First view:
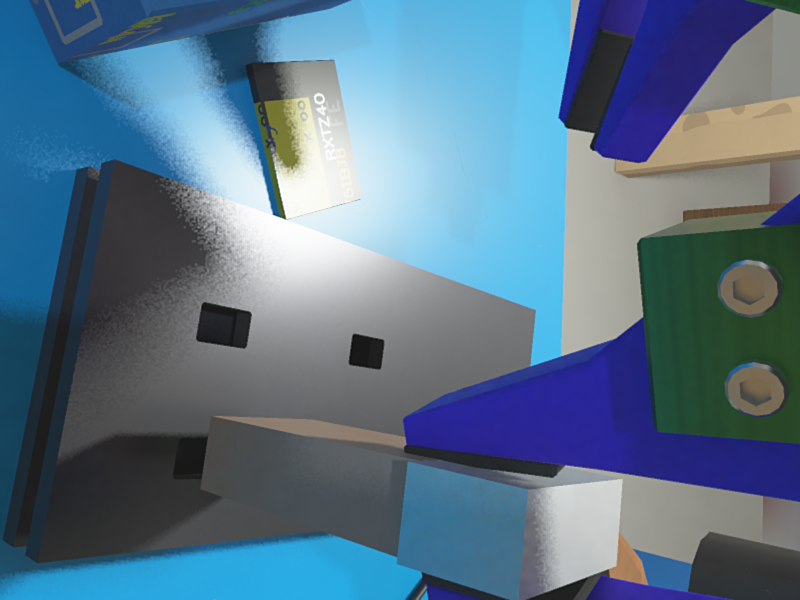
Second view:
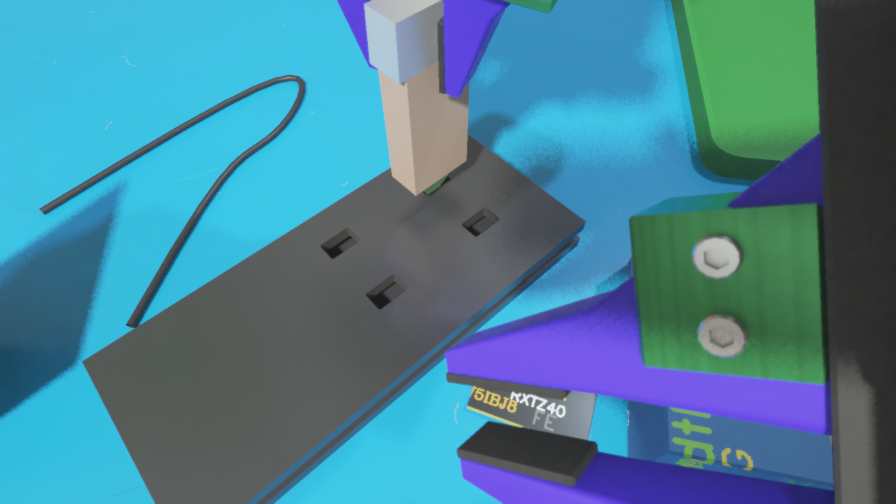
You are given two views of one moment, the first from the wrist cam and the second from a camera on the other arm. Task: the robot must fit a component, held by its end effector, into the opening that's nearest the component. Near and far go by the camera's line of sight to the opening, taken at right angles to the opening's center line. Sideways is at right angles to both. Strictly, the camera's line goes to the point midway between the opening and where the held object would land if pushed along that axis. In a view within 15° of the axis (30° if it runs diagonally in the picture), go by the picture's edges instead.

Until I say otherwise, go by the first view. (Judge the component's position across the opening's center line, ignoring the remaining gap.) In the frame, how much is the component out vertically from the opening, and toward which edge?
3.5 mm, toward the top edge
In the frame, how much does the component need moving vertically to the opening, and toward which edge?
3.5 mm, toward the bottom edge
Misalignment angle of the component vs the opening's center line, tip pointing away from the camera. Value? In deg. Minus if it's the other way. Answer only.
0
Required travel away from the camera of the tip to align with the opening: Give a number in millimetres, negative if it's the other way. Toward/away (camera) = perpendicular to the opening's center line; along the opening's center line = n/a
-2.6
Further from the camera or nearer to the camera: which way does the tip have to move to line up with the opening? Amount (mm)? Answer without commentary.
nearer, 2.6 mm
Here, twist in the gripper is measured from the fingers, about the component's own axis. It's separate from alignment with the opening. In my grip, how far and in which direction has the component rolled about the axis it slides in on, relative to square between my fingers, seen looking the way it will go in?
20° clockwise
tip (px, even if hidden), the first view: (229, 443)
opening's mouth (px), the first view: (203, 458)
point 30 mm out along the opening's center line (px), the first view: (325, 494)
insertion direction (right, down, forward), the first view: [-0.76, -0.01, 0.65]
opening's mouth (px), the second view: (432, 181)
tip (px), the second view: (430, 187)
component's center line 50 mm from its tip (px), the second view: (424, 48)
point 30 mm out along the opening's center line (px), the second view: (429, 109)
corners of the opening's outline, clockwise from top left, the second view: (413, 183), (437, 168), (451, 179), (427, 195)
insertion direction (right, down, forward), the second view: [0.01, 0.58, 0.82]
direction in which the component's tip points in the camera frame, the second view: [0.01, 0.58, 0.82]
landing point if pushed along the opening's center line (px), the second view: (430, 191)
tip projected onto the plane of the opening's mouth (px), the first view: (222, 441)
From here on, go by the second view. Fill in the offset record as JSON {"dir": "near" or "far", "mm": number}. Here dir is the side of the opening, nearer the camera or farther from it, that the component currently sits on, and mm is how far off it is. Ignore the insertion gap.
{"dir": "near", "mm": 4.3}
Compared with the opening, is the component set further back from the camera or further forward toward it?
Further forward
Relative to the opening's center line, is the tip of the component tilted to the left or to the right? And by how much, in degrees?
0°
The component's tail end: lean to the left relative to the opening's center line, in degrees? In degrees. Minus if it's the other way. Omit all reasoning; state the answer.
0
